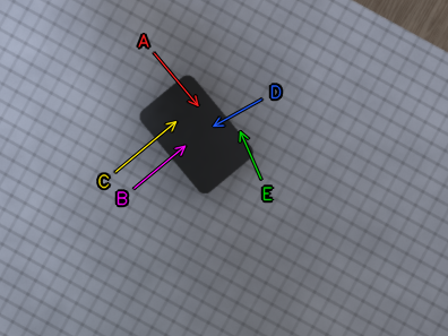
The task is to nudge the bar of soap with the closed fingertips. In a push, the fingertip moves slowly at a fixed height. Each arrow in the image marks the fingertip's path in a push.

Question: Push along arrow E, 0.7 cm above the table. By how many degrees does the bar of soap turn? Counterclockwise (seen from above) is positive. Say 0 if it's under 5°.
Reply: 25
